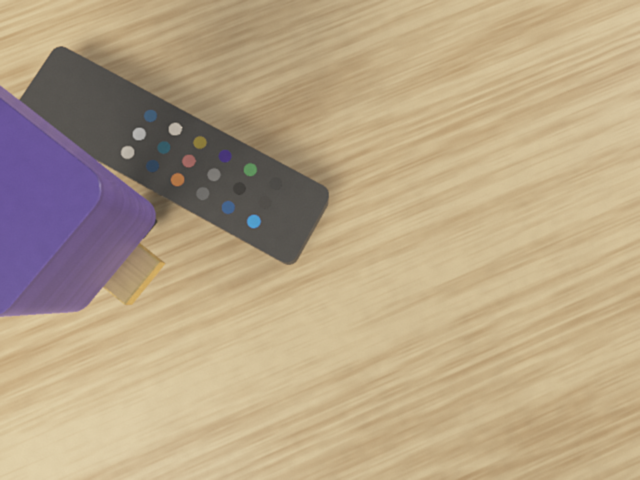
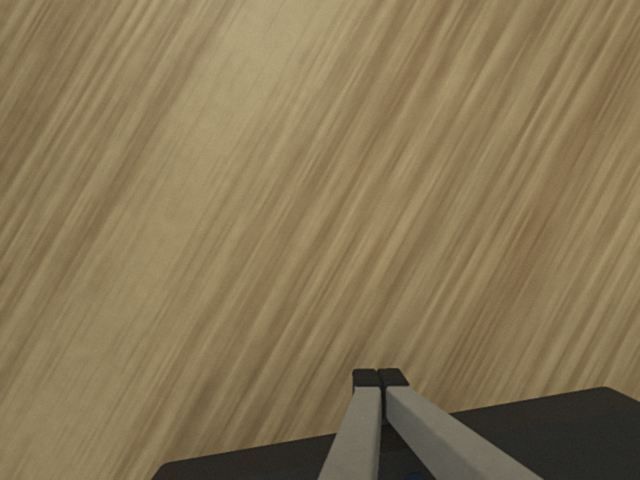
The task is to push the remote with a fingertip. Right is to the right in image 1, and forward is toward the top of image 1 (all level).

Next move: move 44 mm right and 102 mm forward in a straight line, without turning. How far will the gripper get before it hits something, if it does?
About 12 mm
